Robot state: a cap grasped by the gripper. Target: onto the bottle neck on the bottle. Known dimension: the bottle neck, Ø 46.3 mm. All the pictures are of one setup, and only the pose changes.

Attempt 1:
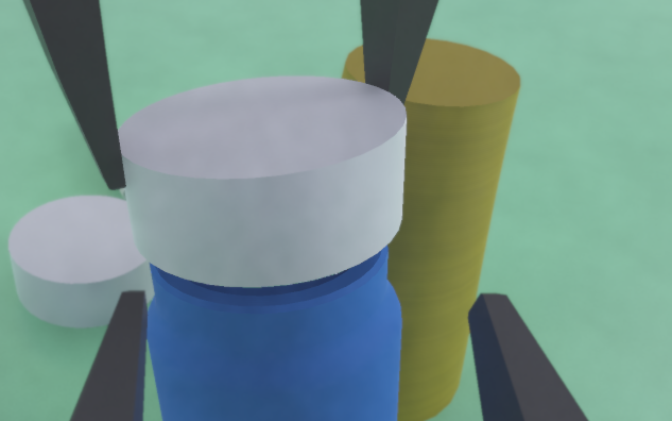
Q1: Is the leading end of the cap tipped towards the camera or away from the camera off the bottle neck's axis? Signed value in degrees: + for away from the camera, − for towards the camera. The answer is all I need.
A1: 0
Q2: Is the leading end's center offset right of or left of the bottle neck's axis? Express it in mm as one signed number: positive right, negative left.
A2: 0.0
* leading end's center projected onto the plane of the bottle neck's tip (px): (265, 242)
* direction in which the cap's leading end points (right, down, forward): [0.12, 0.84, 0.52]

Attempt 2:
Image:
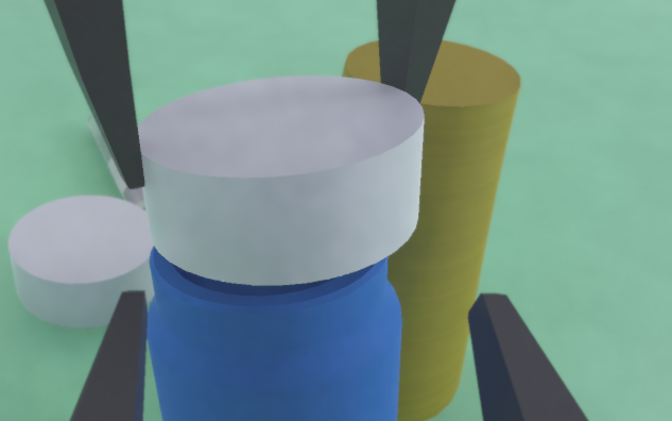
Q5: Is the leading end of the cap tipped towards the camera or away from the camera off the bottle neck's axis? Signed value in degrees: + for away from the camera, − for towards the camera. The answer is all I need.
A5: 0
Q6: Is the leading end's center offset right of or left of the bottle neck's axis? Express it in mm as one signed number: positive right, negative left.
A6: 3.1
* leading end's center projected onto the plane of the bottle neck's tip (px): (281, 238)
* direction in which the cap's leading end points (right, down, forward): [0.12, 0.84, 0.52]

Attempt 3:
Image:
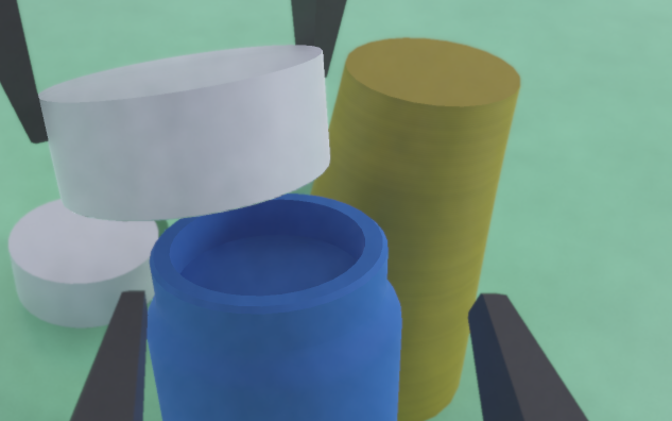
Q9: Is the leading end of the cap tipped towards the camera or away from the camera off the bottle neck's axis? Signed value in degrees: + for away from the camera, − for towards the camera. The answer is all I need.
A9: -8
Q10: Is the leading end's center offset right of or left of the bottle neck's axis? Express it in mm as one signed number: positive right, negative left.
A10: -12.4
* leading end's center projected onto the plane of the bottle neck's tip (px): (202, 242)
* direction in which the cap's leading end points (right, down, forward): [0.15, 0.91, 0.40]

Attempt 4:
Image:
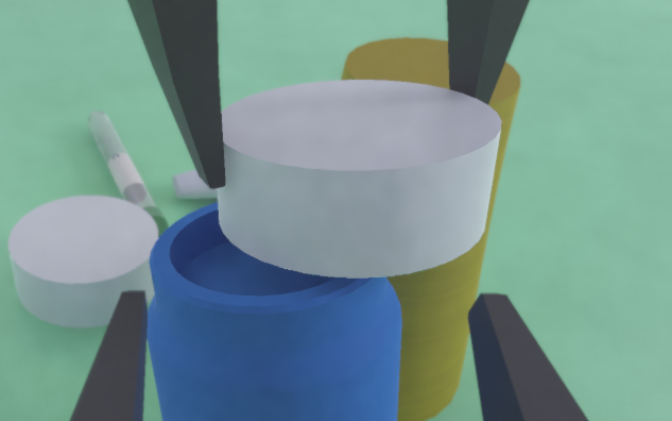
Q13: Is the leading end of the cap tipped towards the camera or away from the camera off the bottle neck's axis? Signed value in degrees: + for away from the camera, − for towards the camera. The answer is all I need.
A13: -1
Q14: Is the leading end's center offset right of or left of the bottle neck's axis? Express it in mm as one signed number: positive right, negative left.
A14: 16.0
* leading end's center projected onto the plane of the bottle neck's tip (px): (346, 223)
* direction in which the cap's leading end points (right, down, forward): [0.08, 0.86, 0.51]

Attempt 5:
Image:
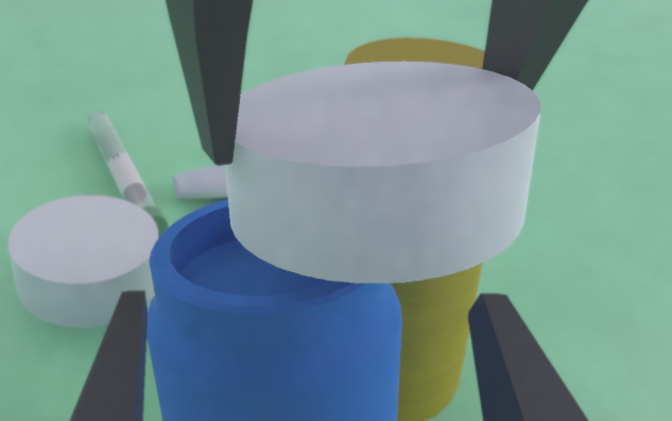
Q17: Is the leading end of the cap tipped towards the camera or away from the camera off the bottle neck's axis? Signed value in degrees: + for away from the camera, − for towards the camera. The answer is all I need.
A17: 0
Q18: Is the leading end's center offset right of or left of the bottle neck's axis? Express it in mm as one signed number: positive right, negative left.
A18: 19.5
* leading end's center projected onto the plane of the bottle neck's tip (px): (369, 246)
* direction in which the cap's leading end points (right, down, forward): [0.12, 0.84, 0.52]

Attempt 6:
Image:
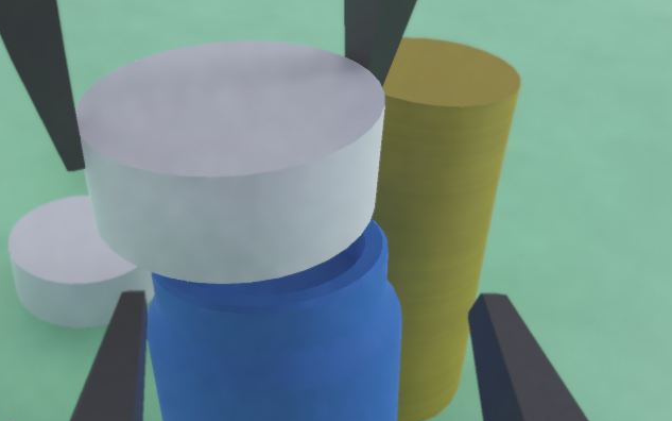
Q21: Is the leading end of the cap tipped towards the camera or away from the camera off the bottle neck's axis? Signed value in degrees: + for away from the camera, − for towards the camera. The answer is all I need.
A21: 7
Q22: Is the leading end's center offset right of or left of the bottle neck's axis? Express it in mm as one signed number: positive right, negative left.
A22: -5.6
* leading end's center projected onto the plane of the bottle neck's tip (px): (237, 254)
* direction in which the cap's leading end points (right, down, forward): [0.09, 0.77, 0.63]
